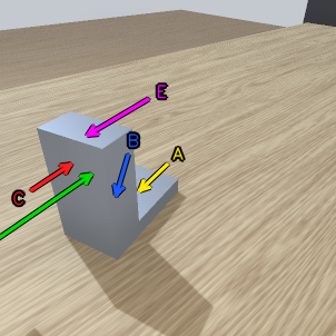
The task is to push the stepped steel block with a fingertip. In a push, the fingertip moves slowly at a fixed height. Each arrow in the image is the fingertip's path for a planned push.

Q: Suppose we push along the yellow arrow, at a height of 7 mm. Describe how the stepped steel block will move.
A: It slides along with almost no turn.
